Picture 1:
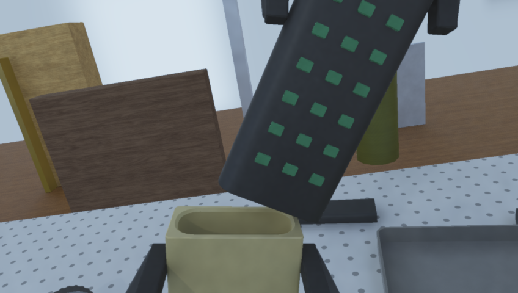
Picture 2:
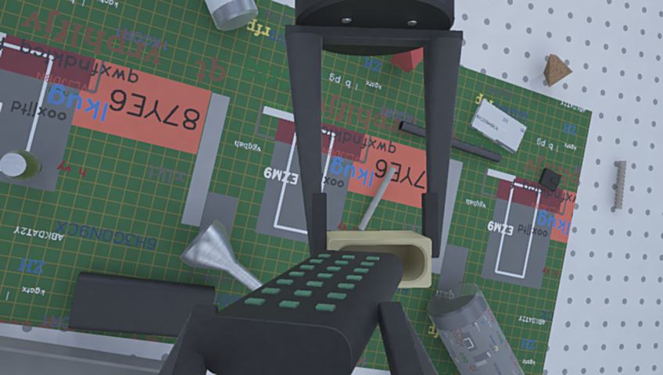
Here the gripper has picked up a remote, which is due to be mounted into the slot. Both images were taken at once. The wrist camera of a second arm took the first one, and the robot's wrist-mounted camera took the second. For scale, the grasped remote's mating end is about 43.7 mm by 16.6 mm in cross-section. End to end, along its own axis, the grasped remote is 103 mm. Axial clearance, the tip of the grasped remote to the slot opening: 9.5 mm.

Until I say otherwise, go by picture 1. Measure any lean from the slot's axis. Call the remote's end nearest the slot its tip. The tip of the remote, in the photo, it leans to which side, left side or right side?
left
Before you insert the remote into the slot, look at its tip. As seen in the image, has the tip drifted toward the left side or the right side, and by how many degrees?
The left side, 21 degrees
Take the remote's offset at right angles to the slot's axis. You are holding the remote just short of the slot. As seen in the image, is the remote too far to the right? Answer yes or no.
Yes
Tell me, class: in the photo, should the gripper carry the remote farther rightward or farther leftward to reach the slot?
It should carry it farther leftward.
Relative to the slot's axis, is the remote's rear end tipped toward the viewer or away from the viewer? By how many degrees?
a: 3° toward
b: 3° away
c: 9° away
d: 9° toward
b
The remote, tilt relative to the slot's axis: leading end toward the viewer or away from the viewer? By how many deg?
3° toward
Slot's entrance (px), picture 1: (235, 220)
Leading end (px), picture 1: (269, 199)
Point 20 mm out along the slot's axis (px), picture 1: (236, 174)
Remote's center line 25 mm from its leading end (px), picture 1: (295, 143)
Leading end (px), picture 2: (356, 268)
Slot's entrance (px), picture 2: (380, 263)
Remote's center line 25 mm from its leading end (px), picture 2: (343, 280)
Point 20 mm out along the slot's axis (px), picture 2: (389, 271)
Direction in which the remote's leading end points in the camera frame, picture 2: [0.27, -0.04, 0.96]
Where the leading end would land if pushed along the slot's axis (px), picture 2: (354, 264)
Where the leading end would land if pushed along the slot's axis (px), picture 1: (268, 220)
